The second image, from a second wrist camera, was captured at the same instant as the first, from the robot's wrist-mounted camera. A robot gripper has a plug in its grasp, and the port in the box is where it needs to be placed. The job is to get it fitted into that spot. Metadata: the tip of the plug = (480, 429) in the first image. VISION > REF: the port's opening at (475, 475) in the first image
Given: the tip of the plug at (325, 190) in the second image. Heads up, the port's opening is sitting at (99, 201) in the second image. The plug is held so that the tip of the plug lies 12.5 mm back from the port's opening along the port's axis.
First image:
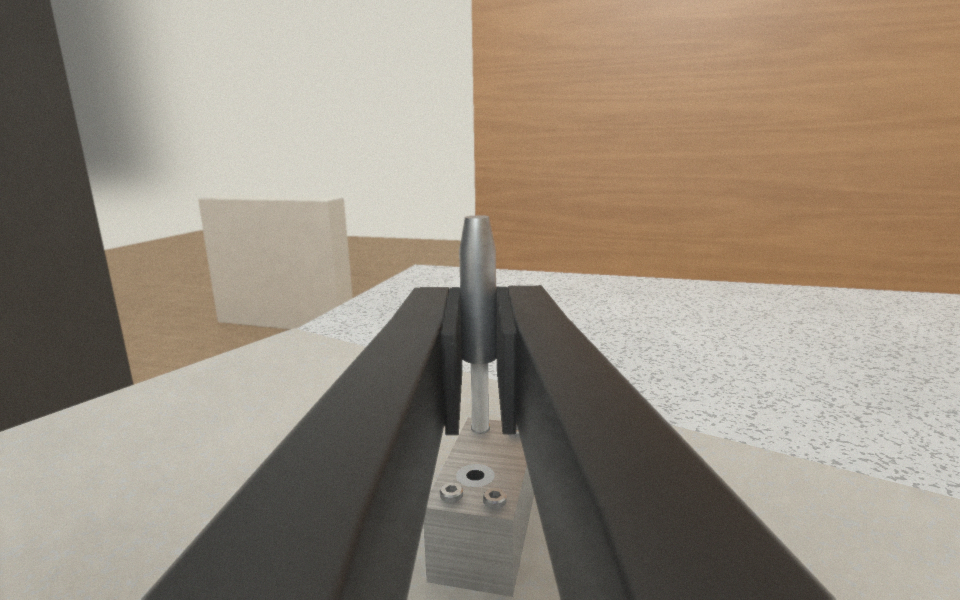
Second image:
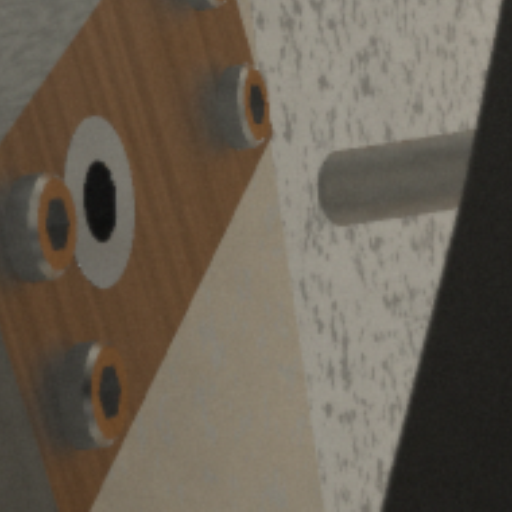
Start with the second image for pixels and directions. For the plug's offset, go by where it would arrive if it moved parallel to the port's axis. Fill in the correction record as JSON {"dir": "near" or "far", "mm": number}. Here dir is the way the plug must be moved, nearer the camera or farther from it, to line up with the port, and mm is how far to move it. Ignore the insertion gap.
{"dir": "near", "mm": 0.7}
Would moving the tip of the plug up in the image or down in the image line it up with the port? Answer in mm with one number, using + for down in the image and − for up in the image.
-1.3
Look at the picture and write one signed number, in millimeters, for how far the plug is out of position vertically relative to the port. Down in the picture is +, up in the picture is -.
+1.3 mm
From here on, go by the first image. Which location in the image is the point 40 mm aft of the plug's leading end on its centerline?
(477, 260)
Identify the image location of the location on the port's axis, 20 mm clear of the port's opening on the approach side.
(473, 399)
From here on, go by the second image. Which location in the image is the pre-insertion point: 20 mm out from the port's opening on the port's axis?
(452, 146)
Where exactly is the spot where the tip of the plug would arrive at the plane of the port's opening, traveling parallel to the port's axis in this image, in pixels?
(106, 224)
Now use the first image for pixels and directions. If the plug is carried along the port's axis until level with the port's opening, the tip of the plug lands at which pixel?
(481, 476)
